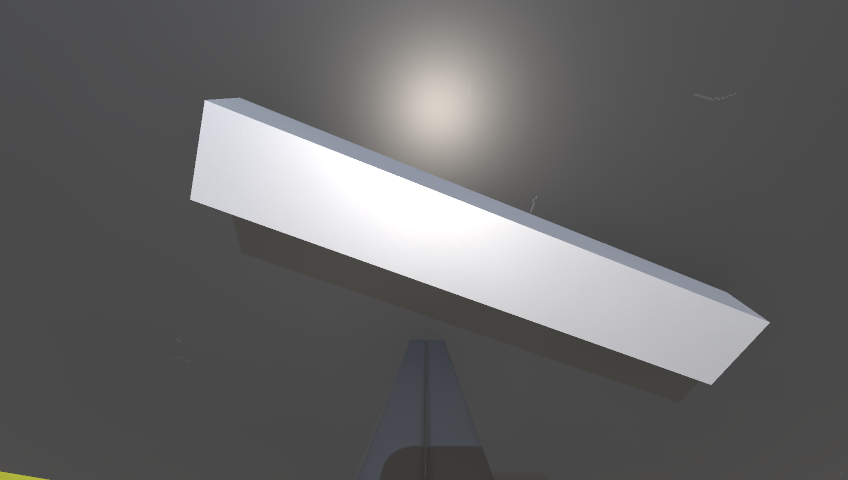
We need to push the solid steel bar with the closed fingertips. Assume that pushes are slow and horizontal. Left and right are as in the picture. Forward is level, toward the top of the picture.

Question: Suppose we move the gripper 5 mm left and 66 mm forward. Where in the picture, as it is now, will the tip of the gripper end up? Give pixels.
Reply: (412, 201)

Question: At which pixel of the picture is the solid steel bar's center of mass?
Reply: (492, 251)

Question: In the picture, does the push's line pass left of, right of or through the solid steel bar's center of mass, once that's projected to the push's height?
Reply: Left of it

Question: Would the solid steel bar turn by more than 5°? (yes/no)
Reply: yes
